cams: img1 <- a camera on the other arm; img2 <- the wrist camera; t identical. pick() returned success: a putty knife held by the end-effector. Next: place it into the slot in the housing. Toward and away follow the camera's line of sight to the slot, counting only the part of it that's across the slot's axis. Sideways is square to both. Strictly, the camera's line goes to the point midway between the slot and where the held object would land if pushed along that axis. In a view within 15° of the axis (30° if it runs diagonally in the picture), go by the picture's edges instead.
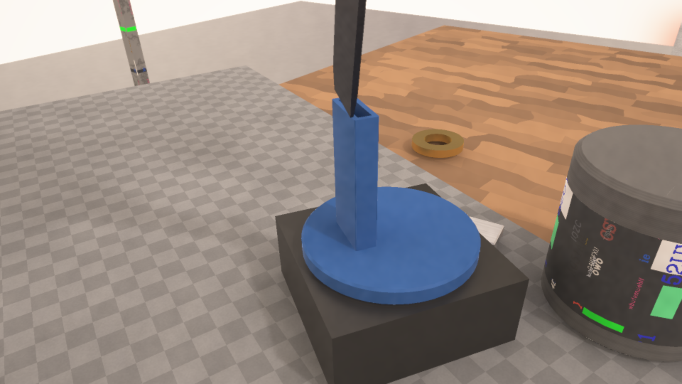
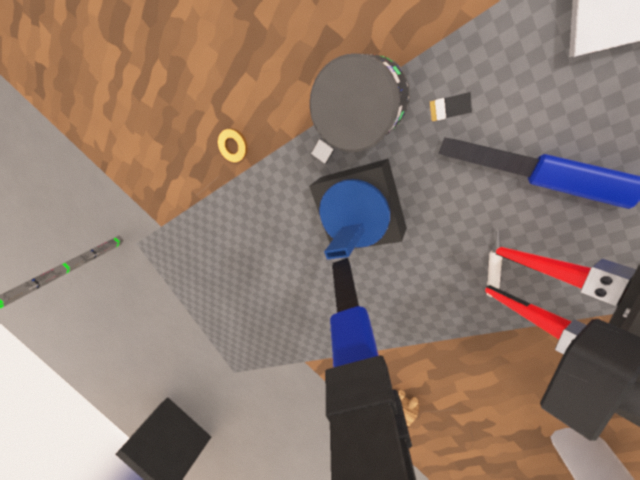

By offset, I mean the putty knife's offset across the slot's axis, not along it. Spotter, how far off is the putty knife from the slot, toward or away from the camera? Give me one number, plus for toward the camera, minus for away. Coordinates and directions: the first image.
+4.2 mm

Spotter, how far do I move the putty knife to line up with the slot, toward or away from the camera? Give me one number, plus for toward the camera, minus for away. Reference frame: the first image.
-4.2 mm

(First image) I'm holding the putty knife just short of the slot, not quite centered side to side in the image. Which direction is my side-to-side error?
Leftward.

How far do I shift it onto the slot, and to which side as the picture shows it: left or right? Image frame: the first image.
3.1 mm to the right

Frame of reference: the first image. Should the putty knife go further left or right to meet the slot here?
right

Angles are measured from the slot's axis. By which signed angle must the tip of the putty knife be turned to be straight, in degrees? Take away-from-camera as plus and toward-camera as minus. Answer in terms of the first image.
-23°

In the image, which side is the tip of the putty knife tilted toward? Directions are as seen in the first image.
Left

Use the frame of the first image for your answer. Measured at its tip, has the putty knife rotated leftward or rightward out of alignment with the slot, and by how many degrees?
Leftward, 4°
